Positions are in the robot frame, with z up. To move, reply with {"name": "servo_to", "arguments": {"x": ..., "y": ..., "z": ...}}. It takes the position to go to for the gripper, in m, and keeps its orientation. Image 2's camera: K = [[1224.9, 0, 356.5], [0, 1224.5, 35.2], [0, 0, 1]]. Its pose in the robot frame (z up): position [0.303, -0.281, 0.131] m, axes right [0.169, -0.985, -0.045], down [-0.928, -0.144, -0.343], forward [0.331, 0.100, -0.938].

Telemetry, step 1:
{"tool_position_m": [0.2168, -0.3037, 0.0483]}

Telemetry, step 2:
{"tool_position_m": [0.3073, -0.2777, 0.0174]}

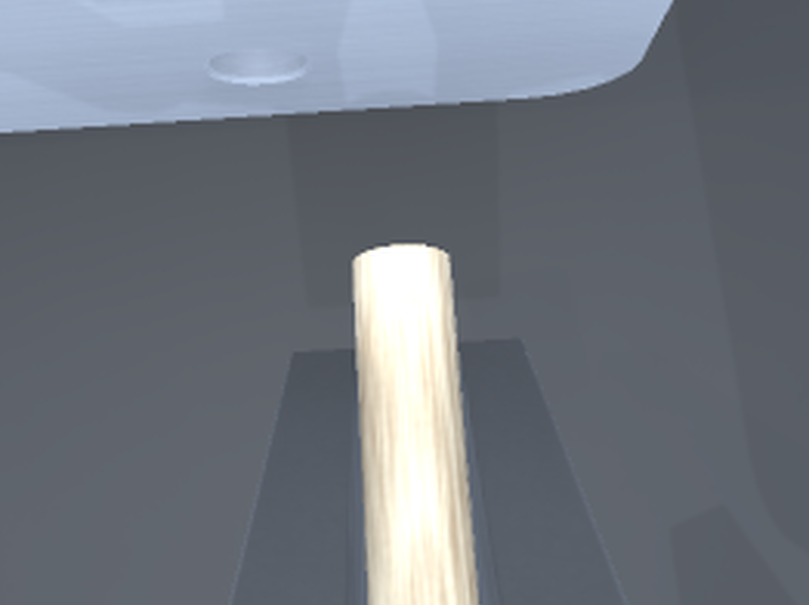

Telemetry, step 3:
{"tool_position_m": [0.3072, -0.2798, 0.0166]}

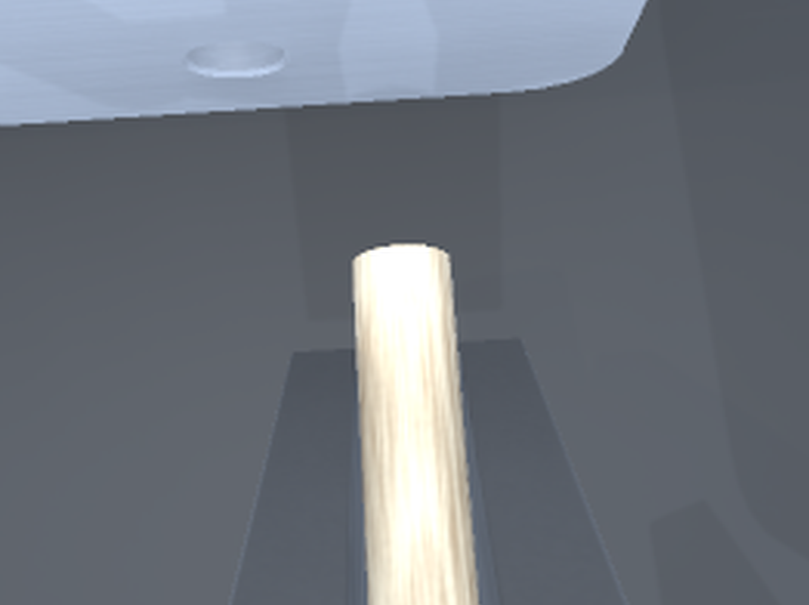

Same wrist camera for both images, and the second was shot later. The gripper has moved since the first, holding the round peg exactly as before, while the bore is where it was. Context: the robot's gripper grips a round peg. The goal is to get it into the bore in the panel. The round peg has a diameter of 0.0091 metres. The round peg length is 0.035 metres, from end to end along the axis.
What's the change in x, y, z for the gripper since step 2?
[-0.0001, -0.0021, -0.0008]
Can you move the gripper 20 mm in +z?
{"name": "servo_to", "arguments": {"x": 0.3072, "y": -0.2798, "z": 0.0366}}
